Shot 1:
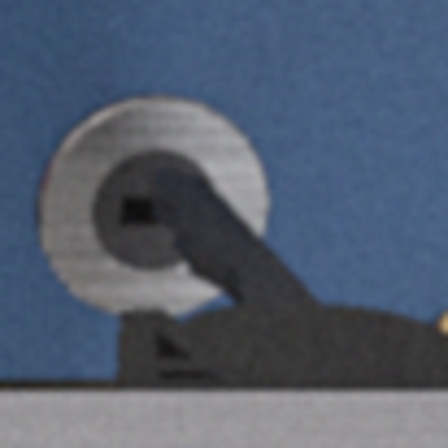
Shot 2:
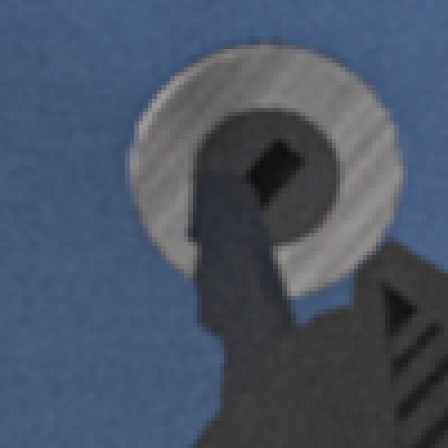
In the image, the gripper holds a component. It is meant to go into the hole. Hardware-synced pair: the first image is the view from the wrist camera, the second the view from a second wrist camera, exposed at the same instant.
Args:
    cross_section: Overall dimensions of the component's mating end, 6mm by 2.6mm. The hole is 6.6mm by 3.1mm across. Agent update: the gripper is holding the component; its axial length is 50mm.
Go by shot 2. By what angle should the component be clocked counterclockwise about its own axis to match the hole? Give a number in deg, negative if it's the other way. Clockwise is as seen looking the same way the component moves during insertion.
0
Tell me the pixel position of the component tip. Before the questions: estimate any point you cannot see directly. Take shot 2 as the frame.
[209, 189]
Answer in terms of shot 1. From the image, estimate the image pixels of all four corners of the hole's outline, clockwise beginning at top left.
[121, 194], [191, 194], [189, 226], [119, 226]
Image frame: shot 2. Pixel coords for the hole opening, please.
[266, 178]
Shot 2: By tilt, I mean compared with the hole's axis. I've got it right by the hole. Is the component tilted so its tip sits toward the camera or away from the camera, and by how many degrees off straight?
Tip toward the camera, 5°
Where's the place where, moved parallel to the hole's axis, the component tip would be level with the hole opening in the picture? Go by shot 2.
[210, 160]
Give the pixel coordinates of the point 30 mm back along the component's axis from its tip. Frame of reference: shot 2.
[266, 401]
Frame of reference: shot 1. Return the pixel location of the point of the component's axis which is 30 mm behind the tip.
[286, 327]
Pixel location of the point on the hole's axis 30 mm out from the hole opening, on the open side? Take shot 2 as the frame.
[277, 342]
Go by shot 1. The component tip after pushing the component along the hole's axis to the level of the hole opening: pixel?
[140, 165]
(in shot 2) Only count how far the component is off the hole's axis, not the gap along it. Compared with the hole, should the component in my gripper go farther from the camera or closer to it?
It should go farther from the camera.
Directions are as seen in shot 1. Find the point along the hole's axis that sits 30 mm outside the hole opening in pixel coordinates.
[271, 304]
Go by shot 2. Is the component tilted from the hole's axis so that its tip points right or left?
Left
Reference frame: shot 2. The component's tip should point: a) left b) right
b
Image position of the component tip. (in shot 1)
[161, 181]
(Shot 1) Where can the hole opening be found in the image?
[155, 210]
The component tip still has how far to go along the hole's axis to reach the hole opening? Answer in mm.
6.6 mm
